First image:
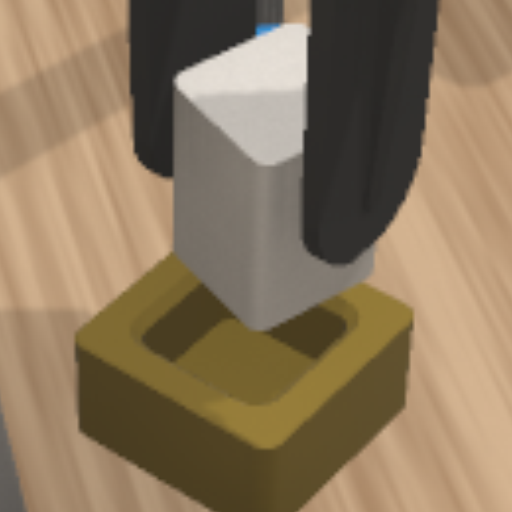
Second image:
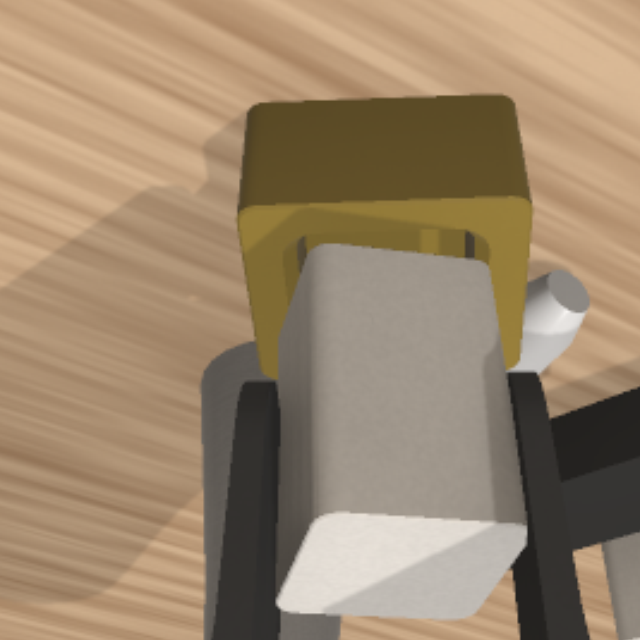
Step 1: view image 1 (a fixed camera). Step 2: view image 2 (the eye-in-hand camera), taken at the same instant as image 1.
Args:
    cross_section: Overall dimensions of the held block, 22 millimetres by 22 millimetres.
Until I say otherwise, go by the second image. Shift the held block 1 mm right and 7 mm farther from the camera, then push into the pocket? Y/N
No. Swing the held block's tail end 2° left, pivoting on its leading end. Roll it 16° counterclockwise, as seen from its tail end. Then make that move, and slide it straight in.
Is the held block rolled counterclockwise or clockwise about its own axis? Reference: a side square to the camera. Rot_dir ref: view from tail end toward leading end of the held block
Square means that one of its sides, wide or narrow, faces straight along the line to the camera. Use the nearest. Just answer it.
Clockwise
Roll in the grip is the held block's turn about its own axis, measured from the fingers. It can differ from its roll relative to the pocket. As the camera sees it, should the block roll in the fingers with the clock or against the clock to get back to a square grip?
against the clock
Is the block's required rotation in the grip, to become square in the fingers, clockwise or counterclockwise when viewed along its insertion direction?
Counterclockwise
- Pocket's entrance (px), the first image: (244, 323)
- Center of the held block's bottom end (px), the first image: (272, 258)
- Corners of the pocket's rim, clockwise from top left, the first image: (133, 332), (230, 249), (355, 315), (259, 403)
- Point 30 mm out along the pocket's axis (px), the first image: (249, 163)
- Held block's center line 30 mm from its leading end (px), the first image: (280, 101)
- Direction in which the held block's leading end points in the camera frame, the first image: [0.03, 0.67, 0.74]
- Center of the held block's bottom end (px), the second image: (381, 306)
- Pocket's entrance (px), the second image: (387, 296)
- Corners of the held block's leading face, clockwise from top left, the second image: (312, 239), (495, 260), (441, 364), (274, 348)
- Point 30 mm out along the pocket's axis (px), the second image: (395, 519)
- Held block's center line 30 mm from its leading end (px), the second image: (399, 553)
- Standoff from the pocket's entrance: 7 mm
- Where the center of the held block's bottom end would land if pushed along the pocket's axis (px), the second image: (379, 261)
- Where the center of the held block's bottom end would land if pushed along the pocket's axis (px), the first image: (270, 293)
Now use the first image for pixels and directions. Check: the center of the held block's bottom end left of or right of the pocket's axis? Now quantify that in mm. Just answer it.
Right, 4 mm
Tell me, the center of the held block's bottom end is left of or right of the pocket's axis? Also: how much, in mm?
Right, 4 mm
